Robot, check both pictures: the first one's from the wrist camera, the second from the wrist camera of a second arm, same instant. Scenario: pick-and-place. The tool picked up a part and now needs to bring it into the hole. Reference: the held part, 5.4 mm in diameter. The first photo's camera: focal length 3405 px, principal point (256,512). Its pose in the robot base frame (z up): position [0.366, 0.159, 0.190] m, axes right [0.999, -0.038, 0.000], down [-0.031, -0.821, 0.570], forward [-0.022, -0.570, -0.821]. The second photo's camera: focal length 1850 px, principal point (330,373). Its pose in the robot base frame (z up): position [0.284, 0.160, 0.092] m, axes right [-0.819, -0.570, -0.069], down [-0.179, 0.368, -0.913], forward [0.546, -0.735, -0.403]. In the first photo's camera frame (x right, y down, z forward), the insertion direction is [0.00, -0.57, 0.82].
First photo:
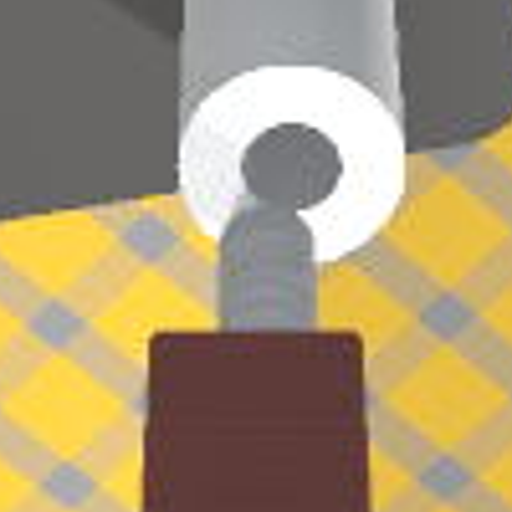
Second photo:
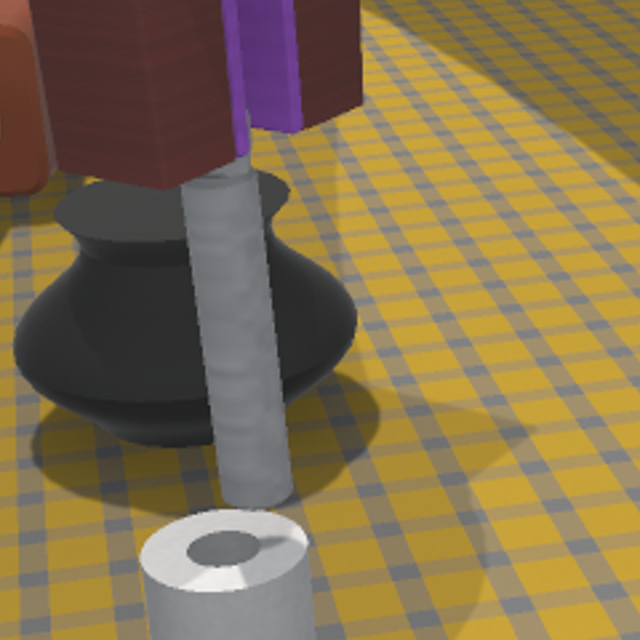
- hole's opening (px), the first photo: (291,167)
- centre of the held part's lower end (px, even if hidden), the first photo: (266,243)
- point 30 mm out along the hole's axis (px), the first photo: (297,470)
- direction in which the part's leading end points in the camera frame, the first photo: [0.00, -0.54, 0.84]
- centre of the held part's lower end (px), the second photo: (258,497)
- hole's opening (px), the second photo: (223,548)
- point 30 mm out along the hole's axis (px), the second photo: (183,167)
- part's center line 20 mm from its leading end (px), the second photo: (227,250)
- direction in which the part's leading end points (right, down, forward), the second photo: [0.09, 0.90, 0.43]
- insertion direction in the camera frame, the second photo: [0.07, 0.91, 0.40]
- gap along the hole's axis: 3.4 mm
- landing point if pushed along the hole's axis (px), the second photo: (262,536)
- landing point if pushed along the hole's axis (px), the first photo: (266,212)
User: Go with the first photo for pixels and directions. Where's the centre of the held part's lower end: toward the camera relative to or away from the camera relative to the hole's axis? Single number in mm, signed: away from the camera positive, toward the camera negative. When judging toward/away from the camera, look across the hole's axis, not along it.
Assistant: +2.9
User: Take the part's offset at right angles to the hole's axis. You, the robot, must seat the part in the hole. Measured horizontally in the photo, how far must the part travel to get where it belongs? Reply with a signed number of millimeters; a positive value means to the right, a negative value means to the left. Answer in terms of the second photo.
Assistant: -3.0 mm
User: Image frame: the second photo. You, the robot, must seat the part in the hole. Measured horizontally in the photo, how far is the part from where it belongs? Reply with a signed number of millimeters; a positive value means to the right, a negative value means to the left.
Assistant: +3.0 mm
